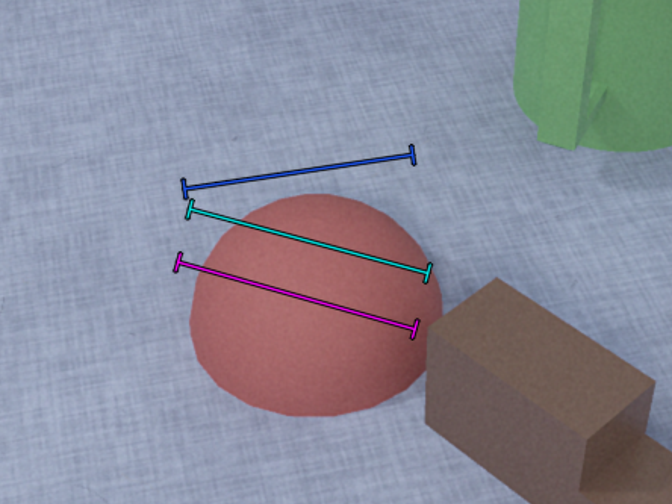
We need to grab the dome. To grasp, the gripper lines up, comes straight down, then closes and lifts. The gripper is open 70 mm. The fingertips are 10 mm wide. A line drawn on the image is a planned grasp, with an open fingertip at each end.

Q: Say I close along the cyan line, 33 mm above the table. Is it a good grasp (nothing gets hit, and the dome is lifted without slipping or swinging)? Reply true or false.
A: false
